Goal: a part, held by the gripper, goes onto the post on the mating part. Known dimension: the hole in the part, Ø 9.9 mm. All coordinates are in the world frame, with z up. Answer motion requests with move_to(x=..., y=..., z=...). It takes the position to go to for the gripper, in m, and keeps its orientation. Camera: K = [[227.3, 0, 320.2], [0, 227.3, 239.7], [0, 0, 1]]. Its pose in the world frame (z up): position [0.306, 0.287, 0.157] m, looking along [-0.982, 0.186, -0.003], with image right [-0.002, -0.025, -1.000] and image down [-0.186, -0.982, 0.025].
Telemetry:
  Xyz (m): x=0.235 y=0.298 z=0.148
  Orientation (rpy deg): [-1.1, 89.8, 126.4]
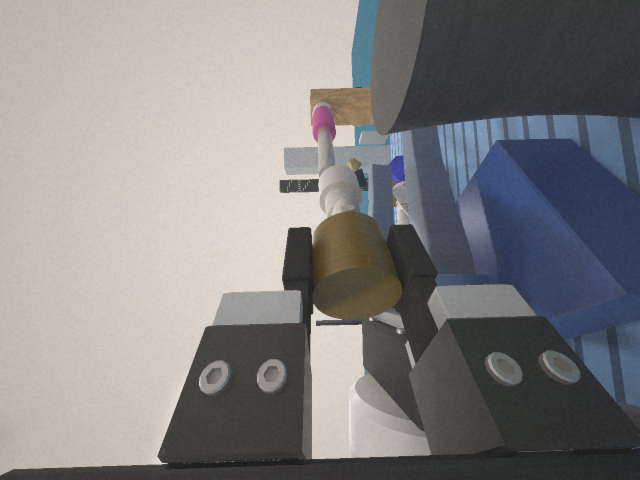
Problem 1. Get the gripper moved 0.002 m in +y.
move_to(x=0.235, y=0.300, z=0.148)

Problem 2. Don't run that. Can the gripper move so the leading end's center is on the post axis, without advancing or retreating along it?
move_to(x=0.233, y=0.297, z=0.152)
